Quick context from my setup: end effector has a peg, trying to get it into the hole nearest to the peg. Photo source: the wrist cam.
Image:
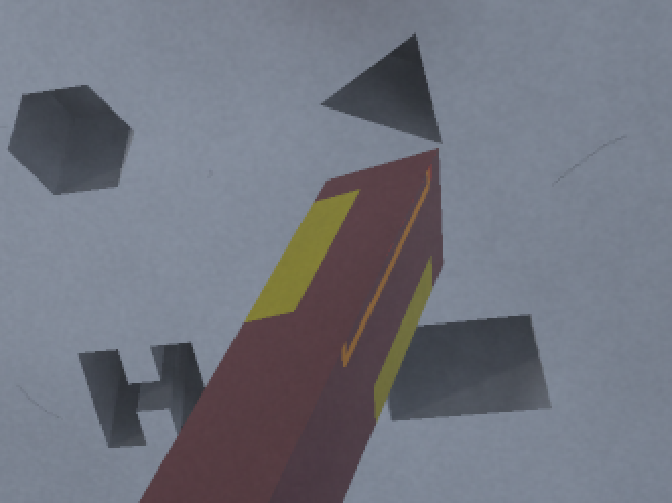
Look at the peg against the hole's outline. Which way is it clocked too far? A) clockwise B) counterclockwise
A

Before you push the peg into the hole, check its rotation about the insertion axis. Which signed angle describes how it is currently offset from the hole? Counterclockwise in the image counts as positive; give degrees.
-10°

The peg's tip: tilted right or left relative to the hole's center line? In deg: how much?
20° right

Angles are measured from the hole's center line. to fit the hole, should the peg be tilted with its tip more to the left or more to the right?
left
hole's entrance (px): [392, 94]
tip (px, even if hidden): [404, 192]
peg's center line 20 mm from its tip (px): [328, 344]
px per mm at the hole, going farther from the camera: 9.1
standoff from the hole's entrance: 16.4 mm
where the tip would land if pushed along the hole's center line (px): [390, 94]
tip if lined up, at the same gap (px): [405, 192]
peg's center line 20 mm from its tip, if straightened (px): [426, 353]
